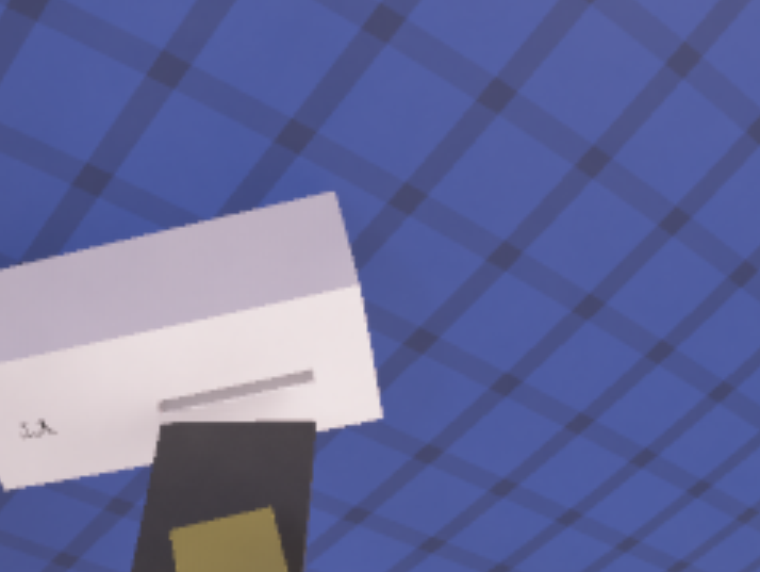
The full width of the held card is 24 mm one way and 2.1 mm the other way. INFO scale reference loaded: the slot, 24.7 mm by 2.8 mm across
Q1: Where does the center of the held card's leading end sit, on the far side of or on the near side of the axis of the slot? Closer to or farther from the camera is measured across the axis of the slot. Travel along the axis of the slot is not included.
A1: Far side
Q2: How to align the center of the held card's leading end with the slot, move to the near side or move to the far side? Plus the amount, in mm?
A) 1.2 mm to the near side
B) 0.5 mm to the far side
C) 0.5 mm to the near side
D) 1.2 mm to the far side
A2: A
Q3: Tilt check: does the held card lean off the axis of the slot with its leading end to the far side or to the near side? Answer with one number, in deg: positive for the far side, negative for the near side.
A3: -1.4
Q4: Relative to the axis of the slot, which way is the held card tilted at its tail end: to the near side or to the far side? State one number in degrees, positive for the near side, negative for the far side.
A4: -1.4
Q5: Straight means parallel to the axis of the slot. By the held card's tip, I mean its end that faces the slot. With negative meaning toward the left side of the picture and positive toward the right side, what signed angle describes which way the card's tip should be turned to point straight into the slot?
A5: -10.0°
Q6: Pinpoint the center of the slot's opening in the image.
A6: (235, 392)
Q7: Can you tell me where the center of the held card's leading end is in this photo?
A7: (238, 424)
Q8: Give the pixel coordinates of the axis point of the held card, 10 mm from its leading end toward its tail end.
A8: (230, 477)
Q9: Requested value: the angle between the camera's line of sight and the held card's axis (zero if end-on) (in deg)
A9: 50.5°
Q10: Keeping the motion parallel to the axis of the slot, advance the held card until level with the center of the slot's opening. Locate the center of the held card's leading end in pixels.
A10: (235, 398)
